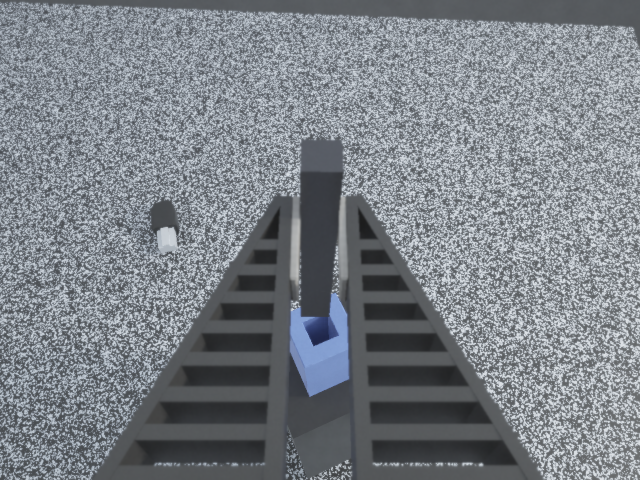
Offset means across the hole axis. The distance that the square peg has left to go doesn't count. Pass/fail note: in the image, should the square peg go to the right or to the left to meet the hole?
To the right

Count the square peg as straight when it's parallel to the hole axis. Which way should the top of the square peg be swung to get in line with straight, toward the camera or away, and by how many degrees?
Toward the camera, 2°

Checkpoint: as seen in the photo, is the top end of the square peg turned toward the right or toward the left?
right

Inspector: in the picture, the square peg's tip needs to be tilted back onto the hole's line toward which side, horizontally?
Right

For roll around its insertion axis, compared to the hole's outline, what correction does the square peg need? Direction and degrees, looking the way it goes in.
Counterclockwise 24°

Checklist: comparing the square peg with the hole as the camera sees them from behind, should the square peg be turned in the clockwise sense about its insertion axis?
No

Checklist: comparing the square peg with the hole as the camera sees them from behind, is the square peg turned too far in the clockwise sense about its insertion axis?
Yes

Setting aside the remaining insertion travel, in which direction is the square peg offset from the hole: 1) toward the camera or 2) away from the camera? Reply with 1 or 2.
1

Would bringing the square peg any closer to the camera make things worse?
Yes

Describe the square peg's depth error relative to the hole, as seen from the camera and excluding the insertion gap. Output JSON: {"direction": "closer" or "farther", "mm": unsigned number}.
{"direction": "closer", "mm": 3.8}
